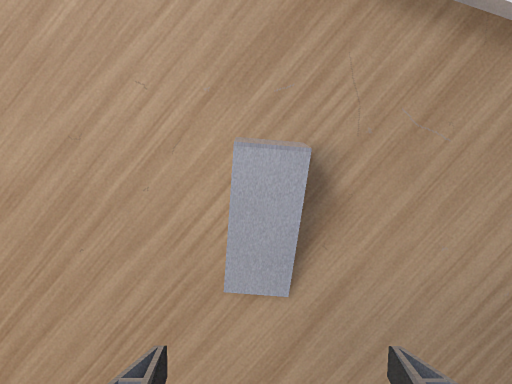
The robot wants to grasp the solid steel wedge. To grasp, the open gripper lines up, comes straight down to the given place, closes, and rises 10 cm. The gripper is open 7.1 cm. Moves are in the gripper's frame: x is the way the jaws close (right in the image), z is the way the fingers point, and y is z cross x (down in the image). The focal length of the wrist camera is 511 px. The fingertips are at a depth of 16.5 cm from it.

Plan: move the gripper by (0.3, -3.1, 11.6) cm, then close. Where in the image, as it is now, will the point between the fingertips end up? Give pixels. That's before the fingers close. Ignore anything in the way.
(273, 200)

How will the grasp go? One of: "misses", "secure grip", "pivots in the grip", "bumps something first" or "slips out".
secure grip

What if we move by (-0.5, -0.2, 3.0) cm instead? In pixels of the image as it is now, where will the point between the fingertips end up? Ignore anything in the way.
(260, 316)

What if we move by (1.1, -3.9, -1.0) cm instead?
(318, 253)

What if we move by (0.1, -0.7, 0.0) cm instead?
(280, 339)

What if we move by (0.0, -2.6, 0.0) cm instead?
(279, 284)

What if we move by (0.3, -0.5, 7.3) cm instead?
(275, 273)

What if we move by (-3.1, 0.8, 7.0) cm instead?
(200, 302)
